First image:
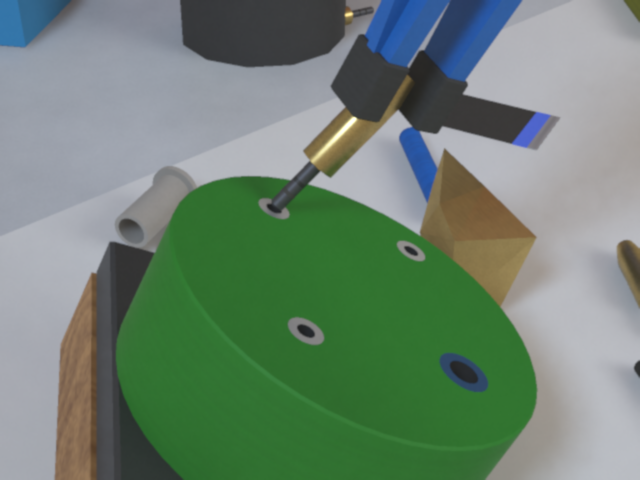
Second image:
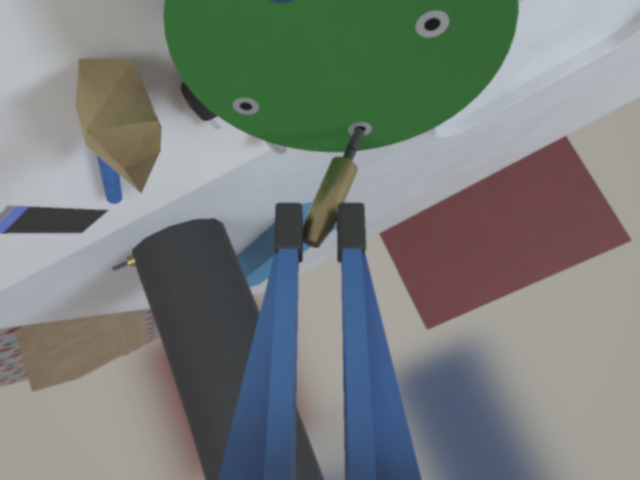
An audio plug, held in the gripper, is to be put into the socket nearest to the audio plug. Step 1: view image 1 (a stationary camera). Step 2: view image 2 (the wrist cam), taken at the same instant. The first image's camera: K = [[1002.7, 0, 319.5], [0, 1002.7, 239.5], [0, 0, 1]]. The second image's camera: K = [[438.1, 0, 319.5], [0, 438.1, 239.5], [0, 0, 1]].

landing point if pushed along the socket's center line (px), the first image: (274, 208)
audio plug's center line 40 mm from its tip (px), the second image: (313, 235)
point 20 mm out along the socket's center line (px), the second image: (362, 183)

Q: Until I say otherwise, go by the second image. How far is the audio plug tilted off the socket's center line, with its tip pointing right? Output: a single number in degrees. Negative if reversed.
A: +22

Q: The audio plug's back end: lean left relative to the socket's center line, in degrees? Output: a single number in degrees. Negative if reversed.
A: +22
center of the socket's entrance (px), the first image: (273, 208)
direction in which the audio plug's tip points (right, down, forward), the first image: [-0.70, 0.69, 0.19]
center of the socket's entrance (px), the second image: (359, 129)
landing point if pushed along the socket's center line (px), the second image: (359, 129)
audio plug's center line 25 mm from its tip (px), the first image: (350, 129)
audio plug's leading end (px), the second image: (359, 130)
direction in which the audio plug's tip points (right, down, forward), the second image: [0.37, -0.86, 0.34]

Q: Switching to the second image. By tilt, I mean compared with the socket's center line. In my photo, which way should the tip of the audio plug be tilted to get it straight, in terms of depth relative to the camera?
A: Toward the camera

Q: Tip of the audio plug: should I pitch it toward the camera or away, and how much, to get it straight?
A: Toward, 3°
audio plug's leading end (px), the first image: (275, 206)

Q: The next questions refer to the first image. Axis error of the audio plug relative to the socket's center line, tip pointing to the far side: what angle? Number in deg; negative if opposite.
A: -14

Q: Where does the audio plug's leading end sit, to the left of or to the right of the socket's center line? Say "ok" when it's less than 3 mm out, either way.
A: ok
